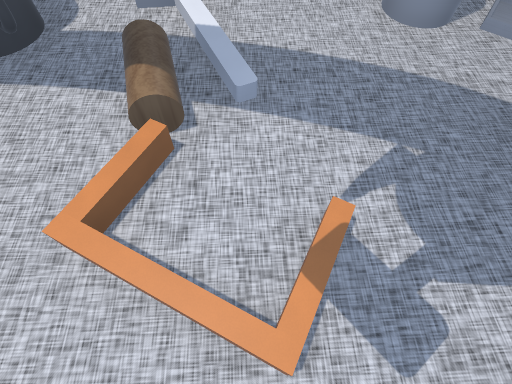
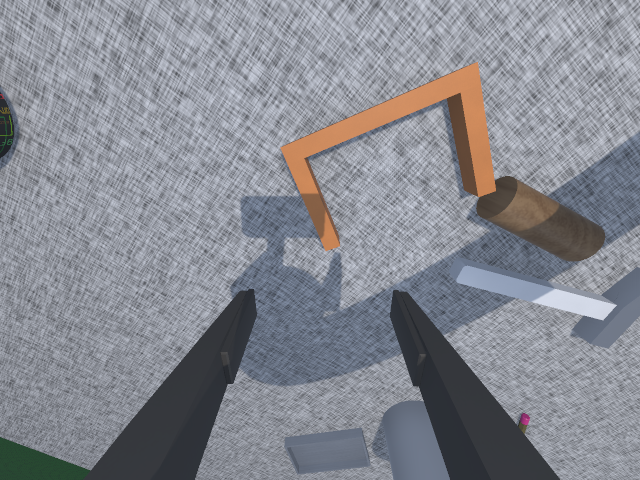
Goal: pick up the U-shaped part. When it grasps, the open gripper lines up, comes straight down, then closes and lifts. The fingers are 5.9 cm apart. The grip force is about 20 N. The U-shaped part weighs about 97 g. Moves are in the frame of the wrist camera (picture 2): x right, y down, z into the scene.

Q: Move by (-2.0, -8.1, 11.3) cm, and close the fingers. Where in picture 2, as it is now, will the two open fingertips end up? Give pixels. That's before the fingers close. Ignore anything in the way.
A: (263, 176) and (332, 176)

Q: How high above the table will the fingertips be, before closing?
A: 1.0 cm

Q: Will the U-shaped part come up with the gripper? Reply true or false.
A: true
